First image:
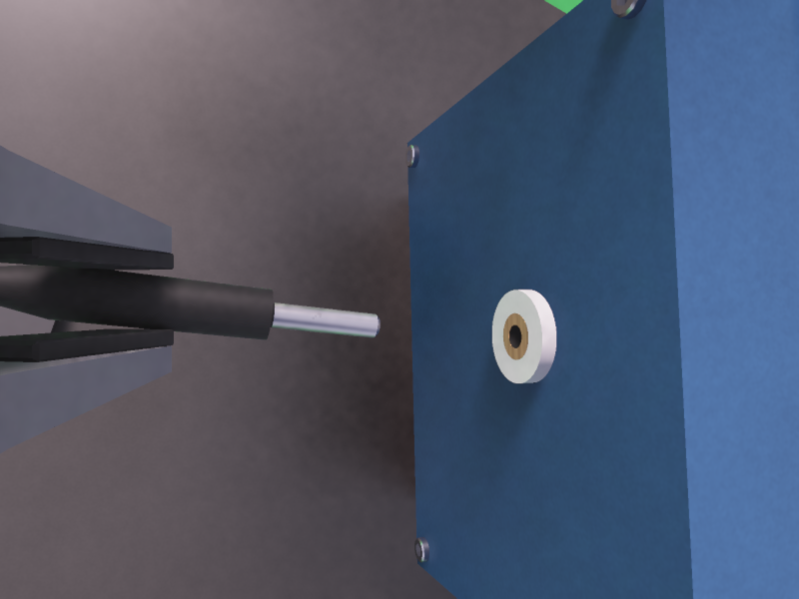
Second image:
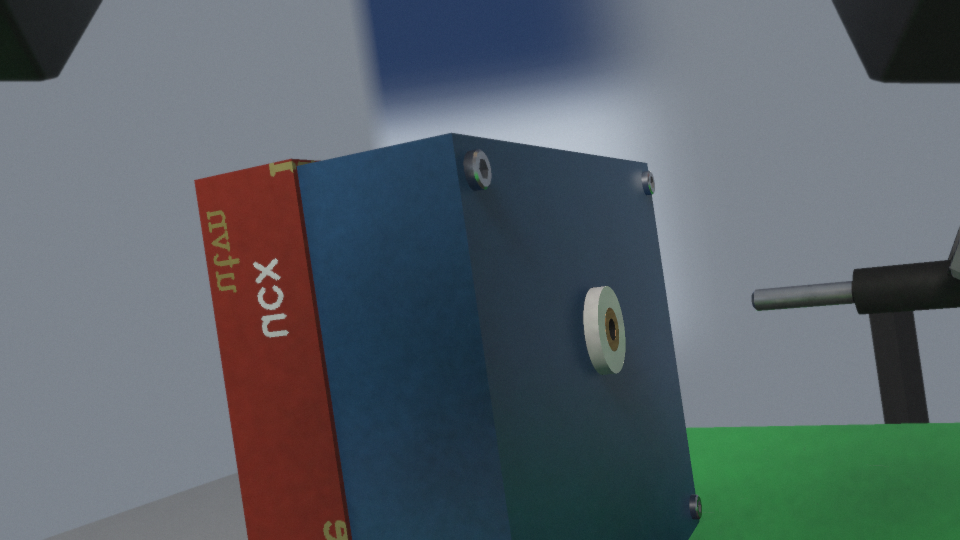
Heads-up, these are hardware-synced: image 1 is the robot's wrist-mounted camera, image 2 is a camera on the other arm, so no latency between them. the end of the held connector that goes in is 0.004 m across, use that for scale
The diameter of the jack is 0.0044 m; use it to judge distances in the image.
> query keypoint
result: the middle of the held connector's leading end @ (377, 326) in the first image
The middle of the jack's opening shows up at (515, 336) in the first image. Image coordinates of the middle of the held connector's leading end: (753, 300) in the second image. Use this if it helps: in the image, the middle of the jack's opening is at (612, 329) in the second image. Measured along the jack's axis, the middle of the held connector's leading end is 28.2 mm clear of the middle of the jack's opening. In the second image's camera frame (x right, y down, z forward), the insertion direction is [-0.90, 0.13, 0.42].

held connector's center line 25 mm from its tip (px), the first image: (222, 309)
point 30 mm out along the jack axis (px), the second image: (767, 312)
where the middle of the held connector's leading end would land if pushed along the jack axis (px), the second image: (606, 317)
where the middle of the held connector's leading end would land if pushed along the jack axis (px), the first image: (523, 324)

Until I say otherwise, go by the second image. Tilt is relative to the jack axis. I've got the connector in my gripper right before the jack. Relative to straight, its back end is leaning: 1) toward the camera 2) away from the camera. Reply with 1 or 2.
1

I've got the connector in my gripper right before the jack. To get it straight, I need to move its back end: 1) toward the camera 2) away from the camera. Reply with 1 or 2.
2

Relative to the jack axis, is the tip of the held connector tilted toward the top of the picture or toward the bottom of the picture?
up

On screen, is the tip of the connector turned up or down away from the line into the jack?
up

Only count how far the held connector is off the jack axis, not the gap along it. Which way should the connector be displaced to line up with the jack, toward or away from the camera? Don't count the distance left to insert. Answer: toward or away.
away

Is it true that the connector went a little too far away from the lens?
No

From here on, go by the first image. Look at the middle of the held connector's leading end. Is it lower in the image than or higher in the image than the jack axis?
higher
